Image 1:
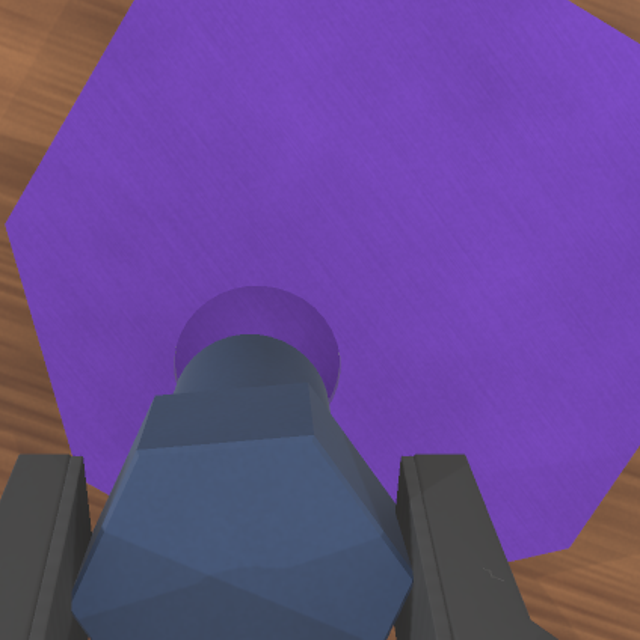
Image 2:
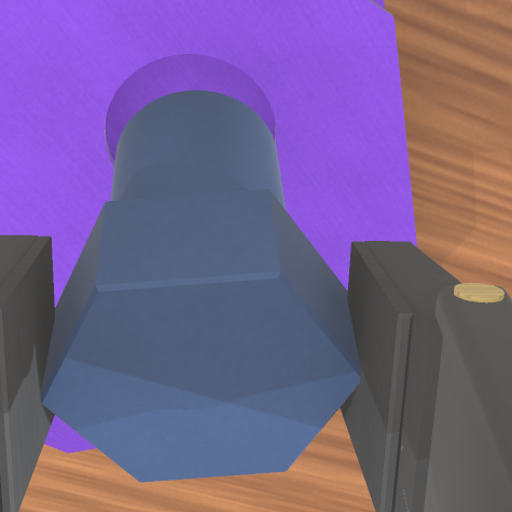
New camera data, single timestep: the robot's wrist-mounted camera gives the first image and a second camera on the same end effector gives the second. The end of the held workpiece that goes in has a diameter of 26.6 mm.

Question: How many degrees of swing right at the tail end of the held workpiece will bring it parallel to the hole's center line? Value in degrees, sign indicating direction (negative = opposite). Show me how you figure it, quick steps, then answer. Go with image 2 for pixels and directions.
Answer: Tip at (196, 164)
50 mm back along its center line: (201, 388)
If it were straight, that would be at (196, 370)
The difference has a component of 5.6 px right
At about 8.4 px/mm, that's 5.6 / 8.4 = 0.7 mm
Its tail end leans asin(0.7 / 50) = 1° that way, so its tip points left
Final answer: -1
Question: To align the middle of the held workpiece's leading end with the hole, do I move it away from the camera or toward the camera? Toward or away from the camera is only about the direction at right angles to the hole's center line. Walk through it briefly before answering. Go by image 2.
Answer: Image 2: tip at (196, 164), hole at (190, 137)
Image 1: tip at (250, 411), hole at (257, 366)
Let g be the gap along the axis, d the offset away from image 2's camera, and s the offset to the right in image 2
s ≈ 1.1 mm
In image 2 it looks 4.3 mm out along the axis: 0.45 g + 0.89 d - 0.01 s = 4.3
In image 1 it looks 7.3 mm out along the axis: 0.39 g - 0.92 d = 7.3
Solving: g = 13.7 mm, d = -2.1 mm
Final answer: away
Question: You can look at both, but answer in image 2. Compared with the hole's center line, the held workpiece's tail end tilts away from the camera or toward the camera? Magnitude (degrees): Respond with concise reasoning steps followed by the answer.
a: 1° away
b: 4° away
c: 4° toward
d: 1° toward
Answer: If it were straight, the held workpiece would be seen about 28° from end-on
It's seen about 32° from end-on
Its tail end leans 32 - 28 = 4° away from the camera, so its tip points toward the camera
Final answer: b
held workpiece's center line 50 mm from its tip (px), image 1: (240, 591)
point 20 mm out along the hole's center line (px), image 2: (189, 195)
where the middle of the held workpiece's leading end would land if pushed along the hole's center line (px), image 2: (196, 127)
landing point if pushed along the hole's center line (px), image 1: (251, 376)
